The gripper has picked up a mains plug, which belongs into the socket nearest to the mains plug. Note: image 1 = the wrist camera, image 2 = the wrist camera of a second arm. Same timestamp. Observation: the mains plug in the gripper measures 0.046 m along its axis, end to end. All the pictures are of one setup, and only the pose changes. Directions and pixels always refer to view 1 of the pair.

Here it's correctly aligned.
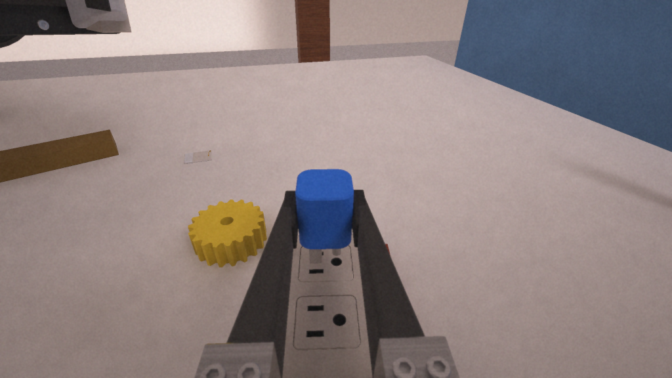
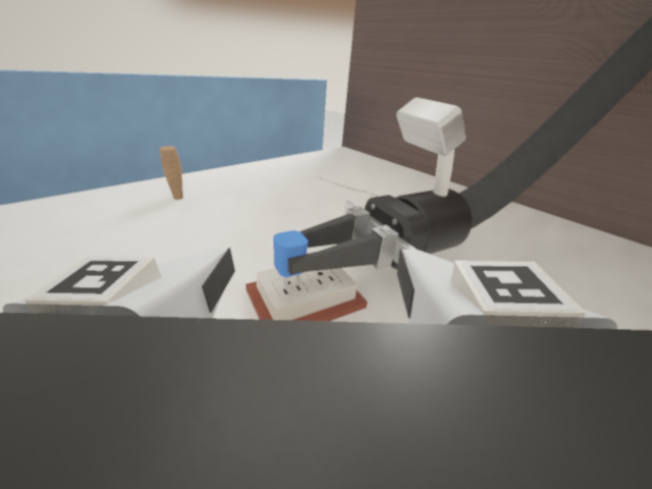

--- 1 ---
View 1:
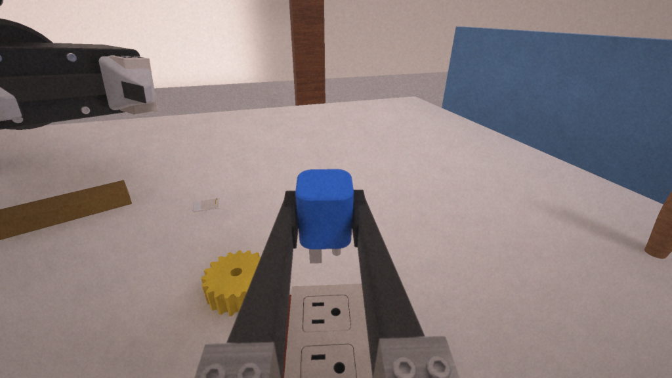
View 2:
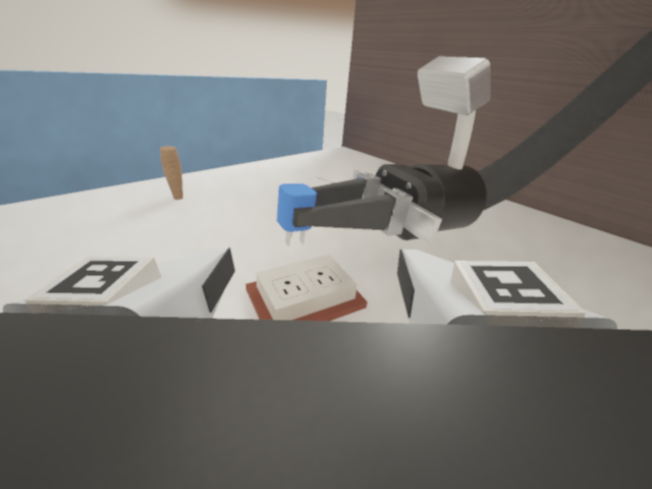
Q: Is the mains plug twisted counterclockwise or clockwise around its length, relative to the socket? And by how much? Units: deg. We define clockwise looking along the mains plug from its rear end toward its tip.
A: 1° clockwise

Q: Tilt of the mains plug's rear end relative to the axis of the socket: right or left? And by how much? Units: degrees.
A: 0°
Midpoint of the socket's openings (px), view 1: (326, 312)
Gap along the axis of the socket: 49.6 mm

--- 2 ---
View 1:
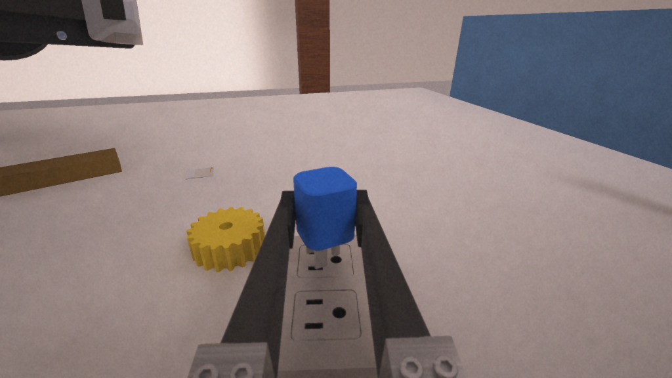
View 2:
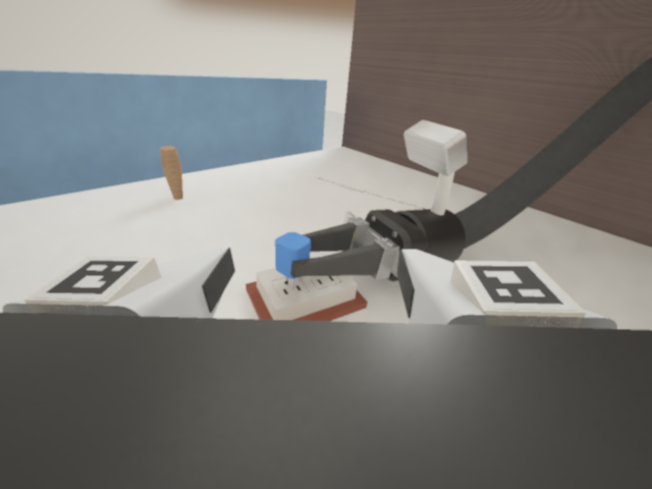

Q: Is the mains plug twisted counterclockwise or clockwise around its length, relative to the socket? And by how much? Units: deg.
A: 23° counterclockwise

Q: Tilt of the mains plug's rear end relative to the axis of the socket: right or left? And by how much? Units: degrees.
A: 0°
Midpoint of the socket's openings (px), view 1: (325, 259)
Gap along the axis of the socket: 4.2 mm

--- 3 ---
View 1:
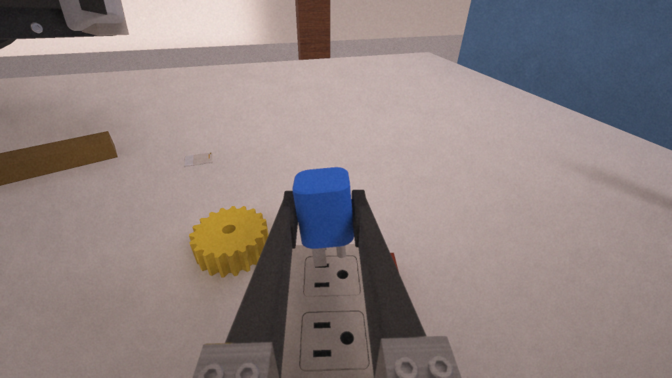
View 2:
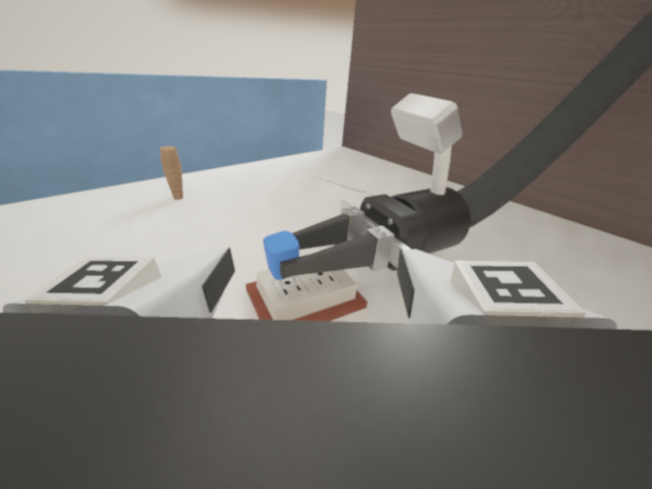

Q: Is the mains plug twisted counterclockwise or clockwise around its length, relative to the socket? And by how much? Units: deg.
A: 0°

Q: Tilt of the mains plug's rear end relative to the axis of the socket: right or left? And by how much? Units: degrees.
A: 5° left
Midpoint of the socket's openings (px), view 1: (331, 274)
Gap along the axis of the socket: 9.4 mm
